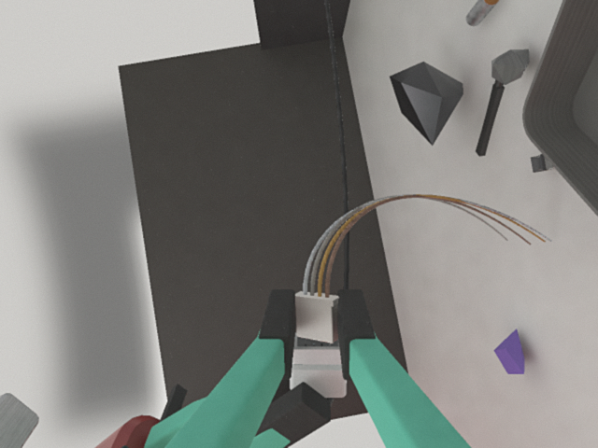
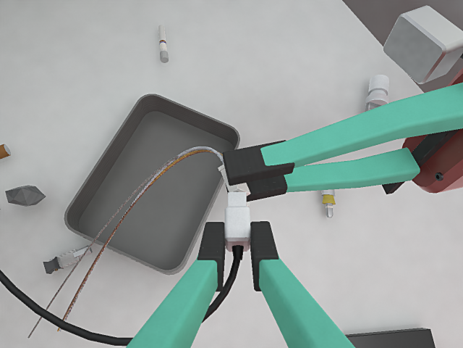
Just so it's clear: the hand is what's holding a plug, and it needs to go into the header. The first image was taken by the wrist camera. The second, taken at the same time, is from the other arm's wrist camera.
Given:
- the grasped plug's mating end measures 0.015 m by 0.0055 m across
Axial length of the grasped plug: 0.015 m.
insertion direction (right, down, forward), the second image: [0.00, 0.88, -0.47]
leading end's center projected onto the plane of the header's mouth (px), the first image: (317, 344)
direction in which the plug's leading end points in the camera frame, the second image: [0.35, 0.84, -0.42]
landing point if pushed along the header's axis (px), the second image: (240, 199)
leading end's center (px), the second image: (240, 193)
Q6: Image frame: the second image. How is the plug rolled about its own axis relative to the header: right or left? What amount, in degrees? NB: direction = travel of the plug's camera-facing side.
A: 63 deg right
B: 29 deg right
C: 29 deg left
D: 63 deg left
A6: C
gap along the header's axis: 3.3 mm
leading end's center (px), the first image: (317, 337)
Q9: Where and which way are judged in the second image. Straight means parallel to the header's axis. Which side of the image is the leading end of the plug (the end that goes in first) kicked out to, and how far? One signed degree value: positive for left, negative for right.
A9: -20°
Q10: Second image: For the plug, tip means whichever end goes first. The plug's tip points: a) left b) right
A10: b
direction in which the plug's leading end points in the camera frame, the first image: [0.05, 0.99, 0.10]
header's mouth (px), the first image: (317, 340)
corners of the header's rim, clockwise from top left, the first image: (297, 335), (338, 335), (339, 346), (296, 346)
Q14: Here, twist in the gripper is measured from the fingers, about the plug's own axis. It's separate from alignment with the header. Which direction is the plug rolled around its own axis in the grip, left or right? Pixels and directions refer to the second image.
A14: left
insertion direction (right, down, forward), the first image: [0.03, 0.90, 0.44]
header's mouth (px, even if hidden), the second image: (237, 199)
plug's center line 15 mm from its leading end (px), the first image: (316, 296)
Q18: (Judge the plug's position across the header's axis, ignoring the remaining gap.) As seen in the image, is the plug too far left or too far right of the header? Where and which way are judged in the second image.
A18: Too far right
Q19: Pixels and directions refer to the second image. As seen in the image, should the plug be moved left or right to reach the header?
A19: Left
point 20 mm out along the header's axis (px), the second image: (236, 165)
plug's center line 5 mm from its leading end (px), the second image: (237, 185)
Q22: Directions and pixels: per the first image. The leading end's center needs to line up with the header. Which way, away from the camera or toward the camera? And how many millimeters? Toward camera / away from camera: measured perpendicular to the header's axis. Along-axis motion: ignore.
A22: away, 1.8 mm
